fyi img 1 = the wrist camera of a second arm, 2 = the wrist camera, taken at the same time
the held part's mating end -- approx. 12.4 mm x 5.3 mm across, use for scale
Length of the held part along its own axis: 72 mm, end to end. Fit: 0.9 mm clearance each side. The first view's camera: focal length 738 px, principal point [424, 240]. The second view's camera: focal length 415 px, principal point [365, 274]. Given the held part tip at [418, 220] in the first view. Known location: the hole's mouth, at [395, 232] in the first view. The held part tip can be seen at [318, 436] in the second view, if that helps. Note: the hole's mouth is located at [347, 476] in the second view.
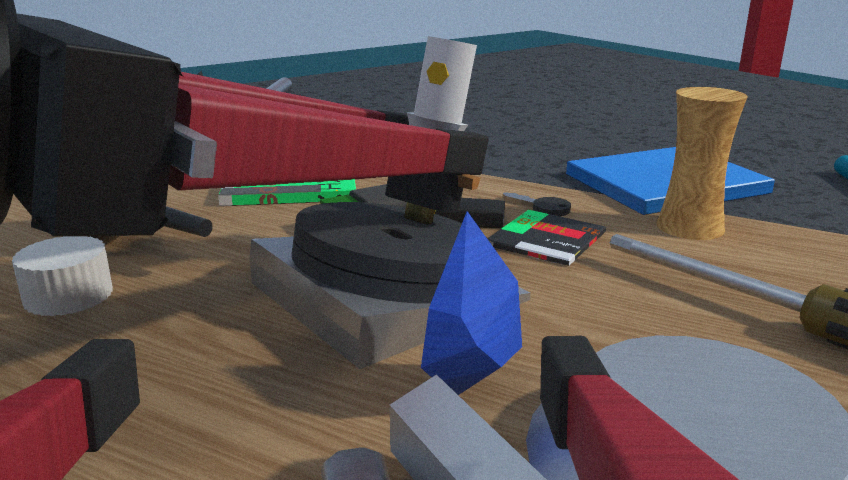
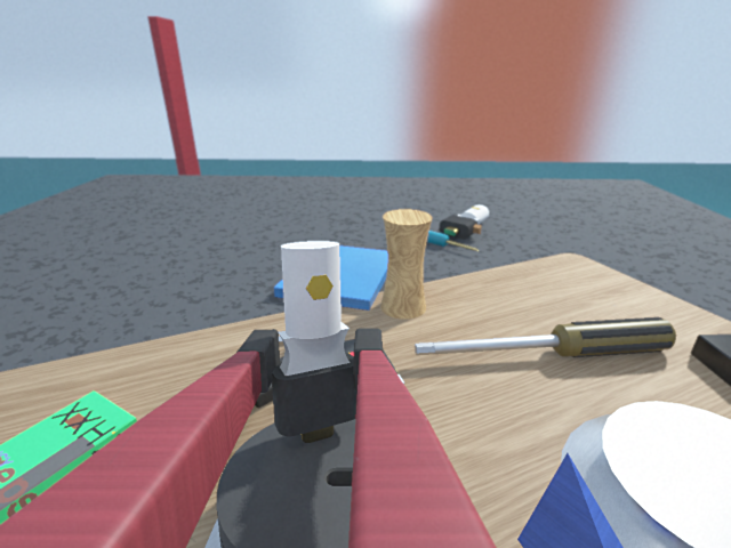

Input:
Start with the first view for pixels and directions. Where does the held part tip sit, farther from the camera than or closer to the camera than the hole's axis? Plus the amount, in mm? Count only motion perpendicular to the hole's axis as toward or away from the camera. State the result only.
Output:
farther, 22.4 mm
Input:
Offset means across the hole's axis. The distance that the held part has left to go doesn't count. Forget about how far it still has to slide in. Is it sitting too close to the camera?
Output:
No
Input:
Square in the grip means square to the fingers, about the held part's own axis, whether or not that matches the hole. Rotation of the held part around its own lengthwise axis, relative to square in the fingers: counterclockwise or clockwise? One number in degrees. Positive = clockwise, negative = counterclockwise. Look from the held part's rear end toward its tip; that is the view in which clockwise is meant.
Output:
-25.7
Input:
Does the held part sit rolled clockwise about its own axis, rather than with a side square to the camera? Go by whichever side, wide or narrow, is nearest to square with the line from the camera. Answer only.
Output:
yes
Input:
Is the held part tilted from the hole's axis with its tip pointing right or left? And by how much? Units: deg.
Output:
left, 1.2°
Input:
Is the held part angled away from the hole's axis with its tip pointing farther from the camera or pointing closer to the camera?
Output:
closer
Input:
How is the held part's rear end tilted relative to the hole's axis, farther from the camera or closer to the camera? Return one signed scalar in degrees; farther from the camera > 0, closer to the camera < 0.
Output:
1.9
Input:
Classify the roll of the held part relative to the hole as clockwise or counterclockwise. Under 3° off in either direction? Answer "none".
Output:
counterclockwise
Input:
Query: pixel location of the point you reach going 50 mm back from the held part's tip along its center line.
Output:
[441, 98]
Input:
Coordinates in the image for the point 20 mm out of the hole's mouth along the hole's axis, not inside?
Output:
[404, 181]
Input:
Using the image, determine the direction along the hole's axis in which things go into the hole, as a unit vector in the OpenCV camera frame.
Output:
[-0.16, 0.95, 0.28]
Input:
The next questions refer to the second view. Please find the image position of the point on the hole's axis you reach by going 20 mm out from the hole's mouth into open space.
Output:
[347, 422]
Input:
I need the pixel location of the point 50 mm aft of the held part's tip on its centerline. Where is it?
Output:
[313, 307]
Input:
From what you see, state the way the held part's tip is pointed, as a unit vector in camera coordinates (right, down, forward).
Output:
[0.01, 0.98, 0.21]
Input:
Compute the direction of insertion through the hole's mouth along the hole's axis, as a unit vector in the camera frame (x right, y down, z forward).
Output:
[0.00, 0.97, 0.25]
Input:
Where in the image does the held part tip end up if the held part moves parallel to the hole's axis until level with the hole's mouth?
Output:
[318, 437]
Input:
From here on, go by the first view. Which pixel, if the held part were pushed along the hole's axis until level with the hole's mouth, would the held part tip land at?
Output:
[418, 221]
